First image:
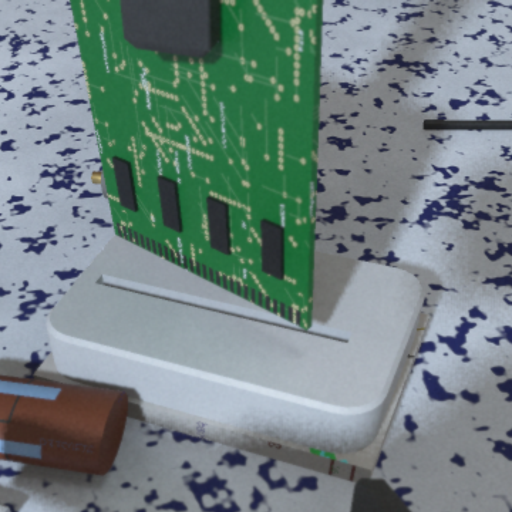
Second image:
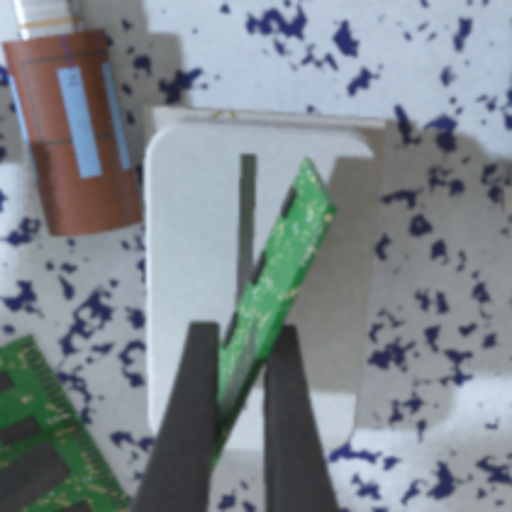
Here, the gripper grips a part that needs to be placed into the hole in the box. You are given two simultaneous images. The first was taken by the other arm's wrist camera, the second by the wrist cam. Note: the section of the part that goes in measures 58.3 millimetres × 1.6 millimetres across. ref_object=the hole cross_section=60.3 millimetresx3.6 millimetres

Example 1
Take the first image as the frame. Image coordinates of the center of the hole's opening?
(218,306)
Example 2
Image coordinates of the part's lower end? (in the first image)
(205,277)
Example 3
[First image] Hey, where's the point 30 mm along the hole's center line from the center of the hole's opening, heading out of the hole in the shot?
(217,177)
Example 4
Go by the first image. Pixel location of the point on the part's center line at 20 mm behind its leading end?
(197,190)
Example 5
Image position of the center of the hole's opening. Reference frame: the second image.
(244,290)
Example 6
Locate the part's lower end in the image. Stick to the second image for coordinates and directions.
(251,283)
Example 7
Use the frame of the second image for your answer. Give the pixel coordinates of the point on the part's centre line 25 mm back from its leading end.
(249,316)
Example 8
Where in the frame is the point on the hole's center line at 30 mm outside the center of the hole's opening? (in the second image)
(242,339)
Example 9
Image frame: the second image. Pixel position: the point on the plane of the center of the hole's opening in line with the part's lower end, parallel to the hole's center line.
(251,275)
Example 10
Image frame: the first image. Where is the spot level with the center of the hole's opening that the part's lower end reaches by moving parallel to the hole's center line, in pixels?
(205,299)
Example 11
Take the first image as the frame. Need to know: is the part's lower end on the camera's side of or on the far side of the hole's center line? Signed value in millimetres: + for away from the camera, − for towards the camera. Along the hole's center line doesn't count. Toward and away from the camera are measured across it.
2.8
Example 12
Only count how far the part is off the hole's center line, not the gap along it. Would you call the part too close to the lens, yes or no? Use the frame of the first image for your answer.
No
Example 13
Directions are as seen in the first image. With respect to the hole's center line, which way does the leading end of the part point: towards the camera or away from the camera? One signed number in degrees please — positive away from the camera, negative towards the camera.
-1
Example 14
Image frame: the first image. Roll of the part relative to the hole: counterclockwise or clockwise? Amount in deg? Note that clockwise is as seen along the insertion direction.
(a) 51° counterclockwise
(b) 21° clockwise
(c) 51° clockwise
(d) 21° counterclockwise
b
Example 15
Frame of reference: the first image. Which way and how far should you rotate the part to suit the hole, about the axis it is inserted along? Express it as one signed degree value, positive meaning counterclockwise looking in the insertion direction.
+21°
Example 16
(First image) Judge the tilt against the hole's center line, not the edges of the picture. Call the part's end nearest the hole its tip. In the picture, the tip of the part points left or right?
right
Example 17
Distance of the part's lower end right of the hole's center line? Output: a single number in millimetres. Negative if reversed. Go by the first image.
-2.7
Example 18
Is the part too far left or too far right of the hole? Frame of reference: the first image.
left
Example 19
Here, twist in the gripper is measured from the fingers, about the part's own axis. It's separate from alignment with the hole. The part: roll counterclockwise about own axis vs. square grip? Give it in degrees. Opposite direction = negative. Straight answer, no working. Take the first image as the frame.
-21
